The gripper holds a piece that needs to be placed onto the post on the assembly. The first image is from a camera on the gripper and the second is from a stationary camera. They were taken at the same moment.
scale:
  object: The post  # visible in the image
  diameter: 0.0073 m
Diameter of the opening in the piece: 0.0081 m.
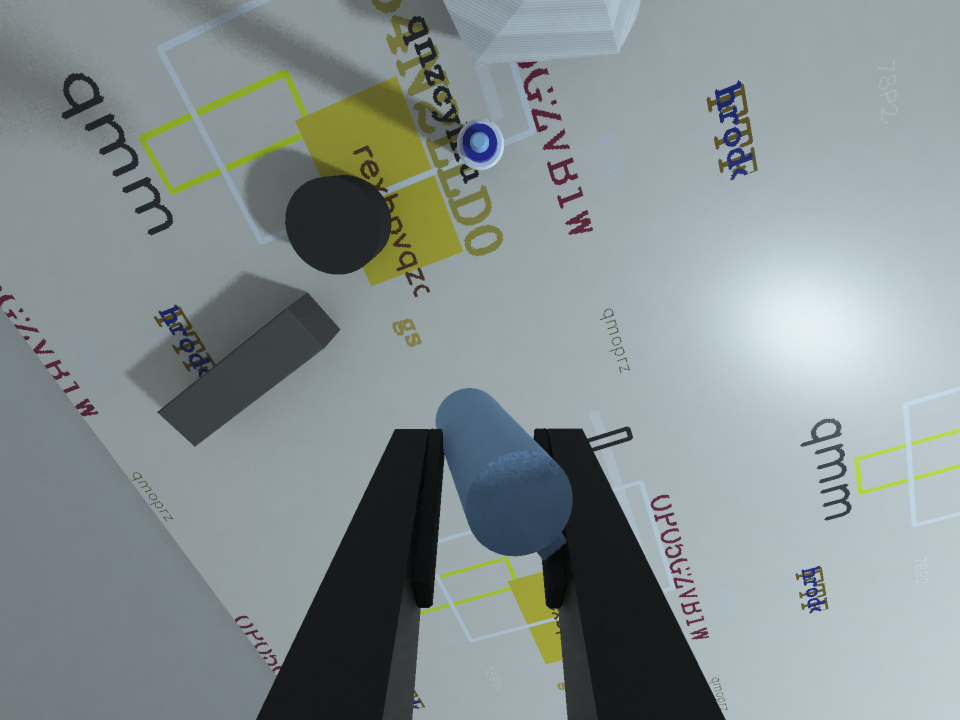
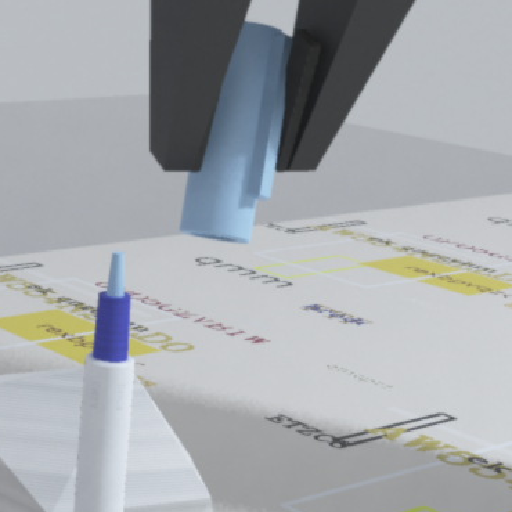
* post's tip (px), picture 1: [478, 140]

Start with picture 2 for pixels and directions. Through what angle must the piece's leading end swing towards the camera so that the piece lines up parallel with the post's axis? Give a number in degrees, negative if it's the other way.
-17

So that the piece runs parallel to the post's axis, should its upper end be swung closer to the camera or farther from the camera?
closer
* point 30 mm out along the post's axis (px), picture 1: [475, 130]
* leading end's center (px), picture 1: [468, 420]

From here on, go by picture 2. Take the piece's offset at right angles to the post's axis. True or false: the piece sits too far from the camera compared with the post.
False

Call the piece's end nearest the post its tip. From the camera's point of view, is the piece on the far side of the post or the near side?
The near side
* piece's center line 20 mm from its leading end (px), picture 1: [490, 456]
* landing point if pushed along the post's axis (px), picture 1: [470, 386]
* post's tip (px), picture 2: [118, 252]
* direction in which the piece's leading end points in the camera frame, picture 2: [-0.17, 0.98, -0.07]
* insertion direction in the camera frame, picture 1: [0.01, -0.37, 0.93]
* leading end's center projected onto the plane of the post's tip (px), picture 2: [206, 319]
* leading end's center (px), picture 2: [214, 237]
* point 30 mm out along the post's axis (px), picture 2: [129, 104]

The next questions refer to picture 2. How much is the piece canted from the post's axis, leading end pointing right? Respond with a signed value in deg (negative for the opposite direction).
-5
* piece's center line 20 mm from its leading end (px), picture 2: [232, 122]

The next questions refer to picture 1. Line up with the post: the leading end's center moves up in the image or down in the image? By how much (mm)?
46.7 mm up

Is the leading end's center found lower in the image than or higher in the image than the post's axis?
lower
